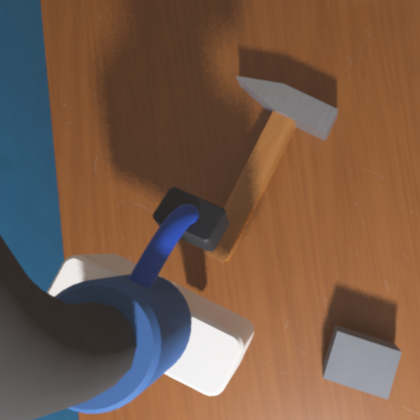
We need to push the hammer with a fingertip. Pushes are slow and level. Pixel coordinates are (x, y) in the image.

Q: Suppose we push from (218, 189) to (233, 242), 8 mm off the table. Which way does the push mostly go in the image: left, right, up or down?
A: down

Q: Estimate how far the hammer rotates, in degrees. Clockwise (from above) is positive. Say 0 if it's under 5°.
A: -12
